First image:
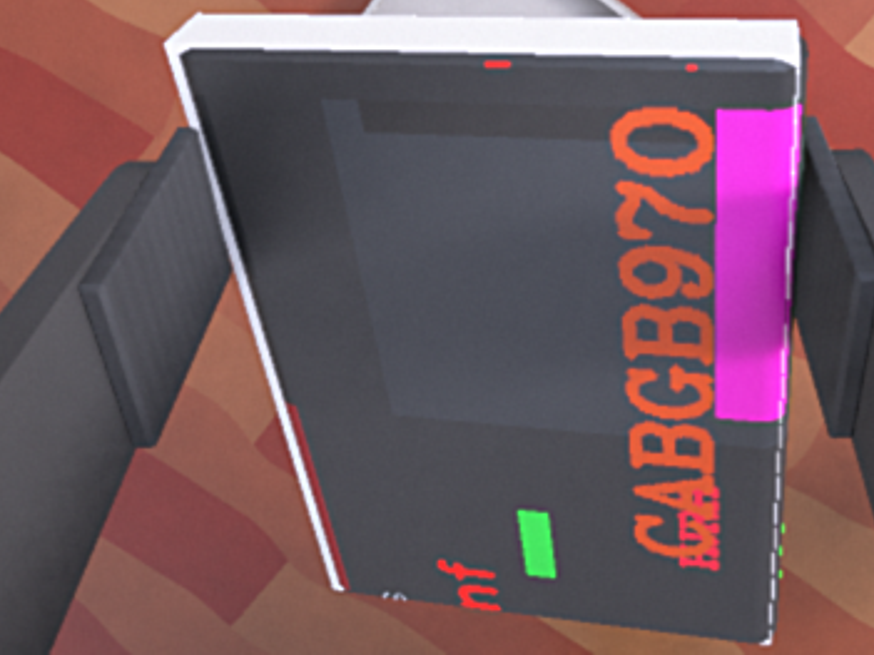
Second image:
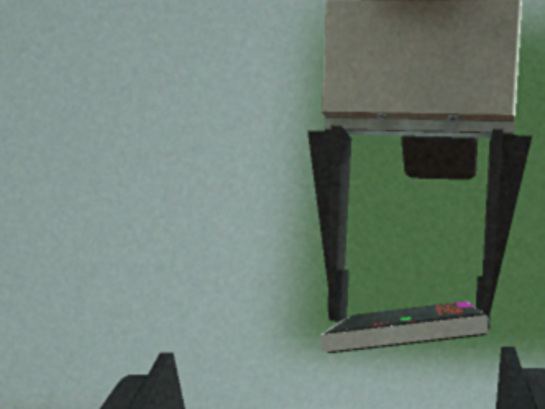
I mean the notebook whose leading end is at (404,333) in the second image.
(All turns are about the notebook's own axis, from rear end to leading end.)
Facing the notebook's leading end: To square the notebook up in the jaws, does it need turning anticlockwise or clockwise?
clockwise

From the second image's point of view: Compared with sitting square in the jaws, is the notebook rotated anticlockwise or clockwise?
anticlockwise

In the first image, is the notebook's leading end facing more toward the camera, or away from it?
away
